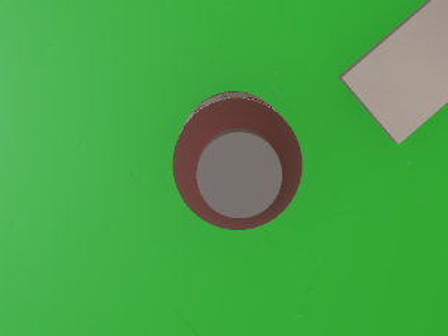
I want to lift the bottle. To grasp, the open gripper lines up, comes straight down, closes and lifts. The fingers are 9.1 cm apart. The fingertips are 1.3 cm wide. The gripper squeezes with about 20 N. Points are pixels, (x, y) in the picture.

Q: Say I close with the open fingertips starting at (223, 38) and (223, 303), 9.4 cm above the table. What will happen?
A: It's held firmly, and lifts cleanly.
